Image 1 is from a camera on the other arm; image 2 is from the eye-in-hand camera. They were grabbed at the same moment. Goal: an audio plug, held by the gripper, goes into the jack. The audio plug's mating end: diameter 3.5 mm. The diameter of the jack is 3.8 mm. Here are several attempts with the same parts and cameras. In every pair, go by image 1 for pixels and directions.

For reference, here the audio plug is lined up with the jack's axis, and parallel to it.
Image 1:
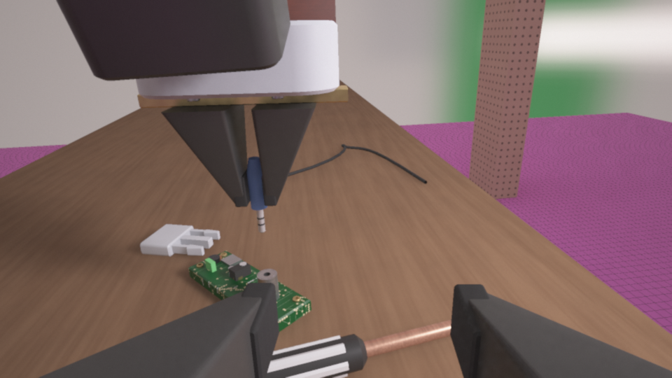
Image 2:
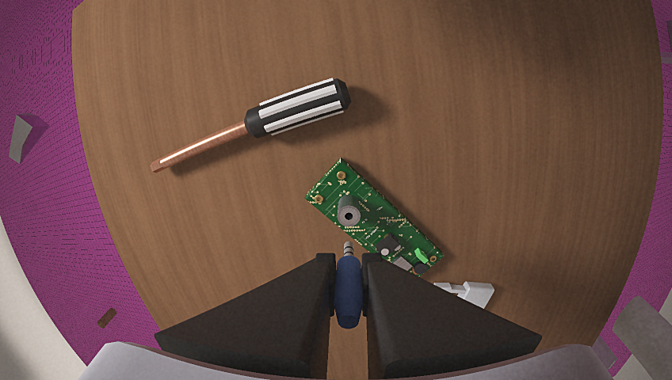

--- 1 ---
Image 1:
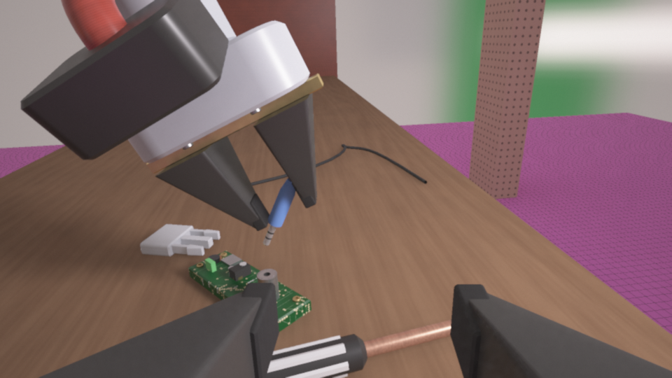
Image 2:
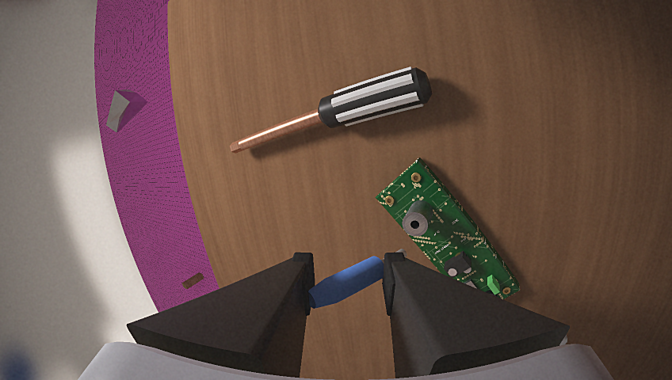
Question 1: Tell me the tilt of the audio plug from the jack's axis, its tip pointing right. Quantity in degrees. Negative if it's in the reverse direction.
-25
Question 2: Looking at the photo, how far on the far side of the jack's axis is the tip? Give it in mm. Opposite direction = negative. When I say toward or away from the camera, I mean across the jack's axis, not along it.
4.0
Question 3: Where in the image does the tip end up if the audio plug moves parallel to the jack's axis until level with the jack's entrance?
(268, 270)

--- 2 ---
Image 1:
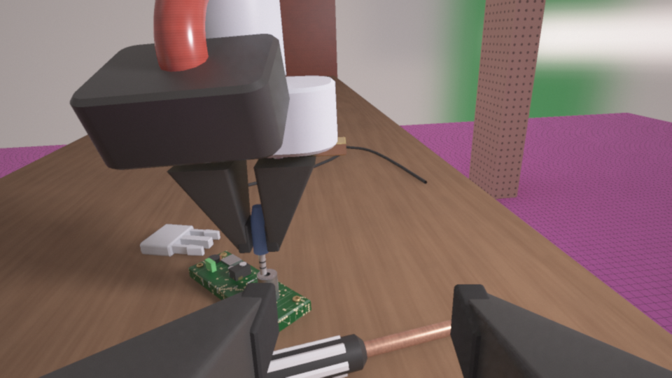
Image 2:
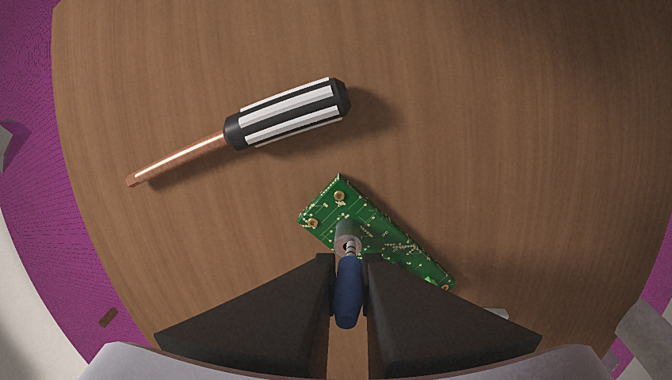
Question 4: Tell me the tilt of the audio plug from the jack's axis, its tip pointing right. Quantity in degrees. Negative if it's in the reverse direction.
-1
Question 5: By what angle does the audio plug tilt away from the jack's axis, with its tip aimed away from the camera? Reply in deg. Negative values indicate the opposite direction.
0
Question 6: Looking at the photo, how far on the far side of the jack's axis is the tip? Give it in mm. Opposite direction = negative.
-1.7
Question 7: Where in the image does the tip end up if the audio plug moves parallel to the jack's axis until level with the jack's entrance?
(263, 276)

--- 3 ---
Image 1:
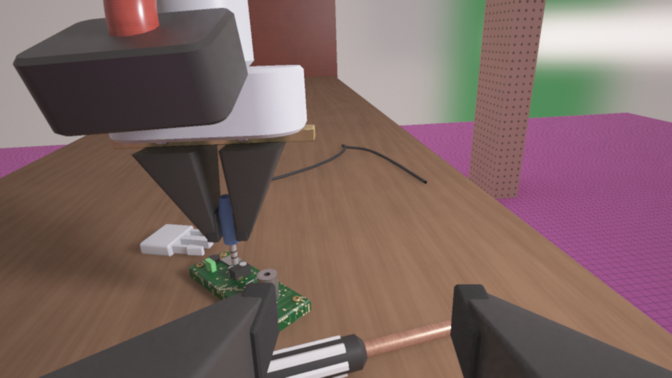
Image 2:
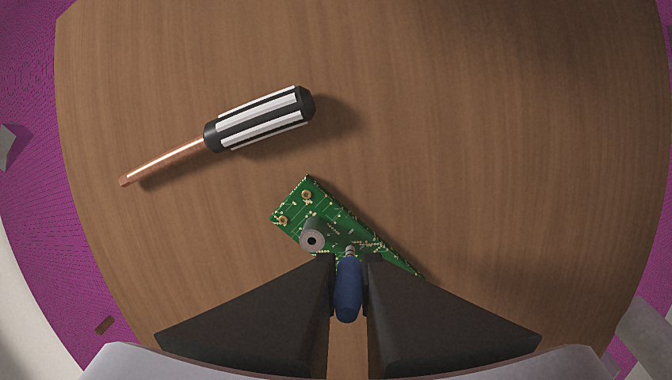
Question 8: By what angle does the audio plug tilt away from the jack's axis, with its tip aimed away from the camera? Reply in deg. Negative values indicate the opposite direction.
4
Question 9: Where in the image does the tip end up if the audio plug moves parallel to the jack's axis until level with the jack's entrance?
(237, 276)

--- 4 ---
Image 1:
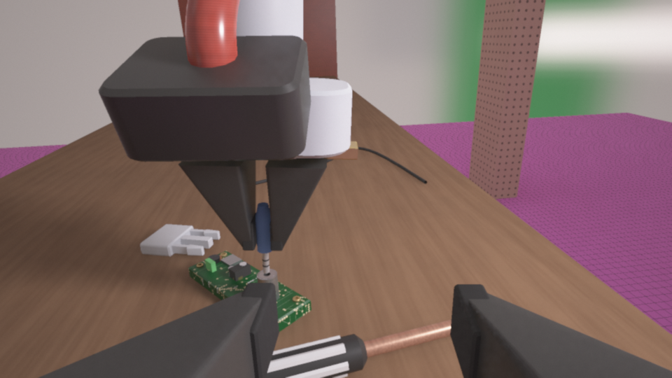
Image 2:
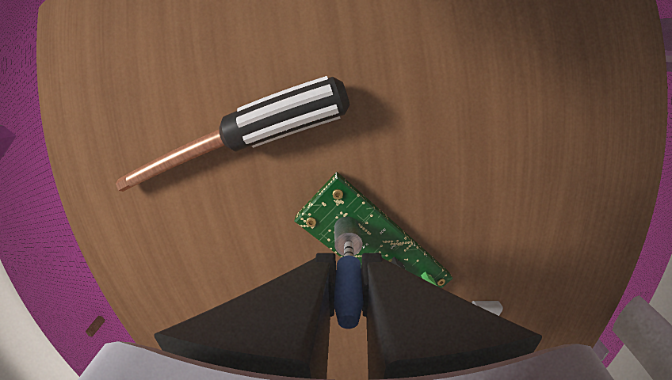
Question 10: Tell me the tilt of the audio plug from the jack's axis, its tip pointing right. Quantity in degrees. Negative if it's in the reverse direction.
-3
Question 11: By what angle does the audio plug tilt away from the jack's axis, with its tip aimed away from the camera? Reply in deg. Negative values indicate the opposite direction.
1
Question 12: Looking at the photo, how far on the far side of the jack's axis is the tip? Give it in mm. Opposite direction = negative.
-1.5
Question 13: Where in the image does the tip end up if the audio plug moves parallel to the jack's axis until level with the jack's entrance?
(266, 275)
